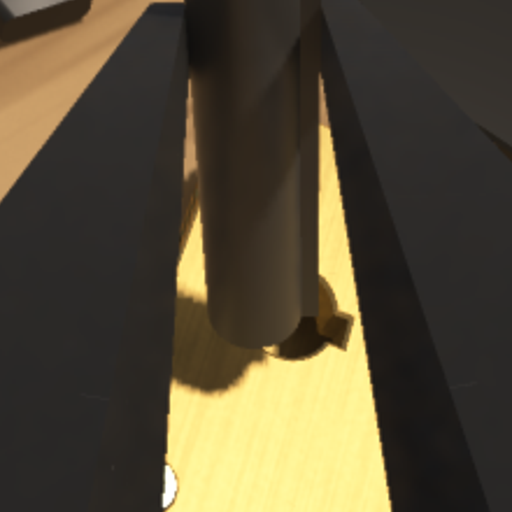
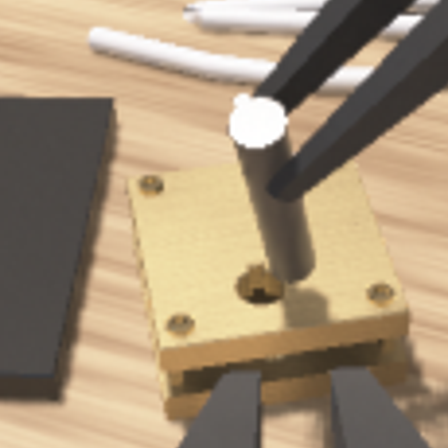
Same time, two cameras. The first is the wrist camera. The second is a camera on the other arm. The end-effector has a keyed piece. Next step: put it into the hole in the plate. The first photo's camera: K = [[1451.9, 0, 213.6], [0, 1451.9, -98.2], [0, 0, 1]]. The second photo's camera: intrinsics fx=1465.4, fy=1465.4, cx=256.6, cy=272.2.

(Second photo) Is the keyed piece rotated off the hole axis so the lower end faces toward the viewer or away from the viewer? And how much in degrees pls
Away, 19°
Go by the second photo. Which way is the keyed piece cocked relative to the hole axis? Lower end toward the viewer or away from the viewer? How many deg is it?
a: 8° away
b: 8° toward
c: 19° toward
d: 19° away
d
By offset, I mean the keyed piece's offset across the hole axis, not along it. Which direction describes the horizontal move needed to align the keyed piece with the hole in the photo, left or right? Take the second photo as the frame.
Left
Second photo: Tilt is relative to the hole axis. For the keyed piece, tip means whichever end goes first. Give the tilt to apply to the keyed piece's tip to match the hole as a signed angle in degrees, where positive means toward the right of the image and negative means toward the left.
-7°
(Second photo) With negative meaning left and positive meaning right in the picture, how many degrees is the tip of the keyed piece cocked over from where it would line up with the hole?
7°
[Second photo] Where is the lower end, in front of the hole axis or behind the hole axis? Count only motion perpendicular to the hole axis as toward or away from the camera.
In front
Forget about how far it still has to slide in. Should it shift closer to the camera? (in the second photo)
No
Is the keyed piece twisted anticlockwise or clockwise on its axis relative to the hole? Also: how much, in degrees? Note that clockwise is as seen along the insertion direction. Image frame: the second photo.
Anticlockwise, 18°
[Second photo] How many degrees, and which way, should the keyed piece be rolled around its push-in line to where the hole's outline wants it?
18° clockwise.
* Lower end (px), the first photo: (254,307)
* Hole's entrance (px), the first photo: (289,309)
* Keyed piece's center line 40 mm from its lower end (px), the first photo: (244,55)
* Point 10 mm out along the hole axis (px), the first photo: (310,279)
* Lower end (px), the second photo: (292,261)
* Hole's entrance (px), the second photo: (261,286)
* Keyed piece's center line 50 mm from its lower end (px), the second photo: (262,141)
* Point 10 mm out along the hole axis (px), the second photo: (260,253)
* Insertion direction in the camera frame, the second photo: [0.02, 0.72, 0.69]
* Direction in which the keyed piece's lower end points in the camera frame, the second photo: [0.14, 0.44, 0.89]
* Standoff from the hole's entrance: 11.1 mm
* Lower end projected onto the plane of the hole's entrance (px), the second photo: (292,298)
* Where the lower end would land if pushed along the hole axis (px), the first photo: (233,339)
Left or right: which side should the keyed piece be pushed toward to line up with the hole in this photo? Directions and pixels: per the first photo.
right
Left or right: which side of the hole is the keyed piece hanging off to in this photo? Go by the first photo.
left
